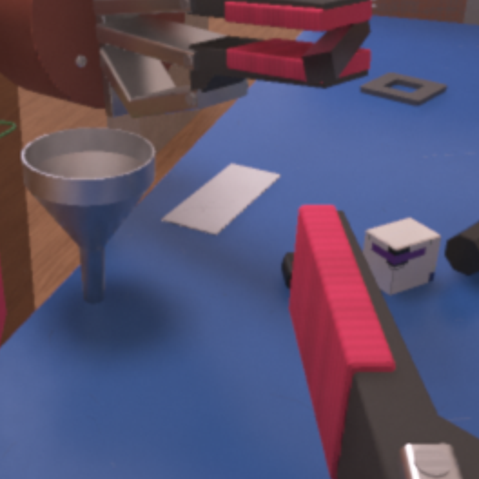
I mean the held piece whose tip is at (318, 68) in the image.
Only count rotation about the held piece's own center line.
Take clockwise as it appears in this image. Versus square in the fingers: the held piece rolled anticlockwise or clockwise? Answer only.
anticlockwise
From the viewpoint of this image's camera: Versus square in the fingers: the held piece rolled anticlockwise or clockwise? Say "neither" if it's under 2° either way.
anticlockwise
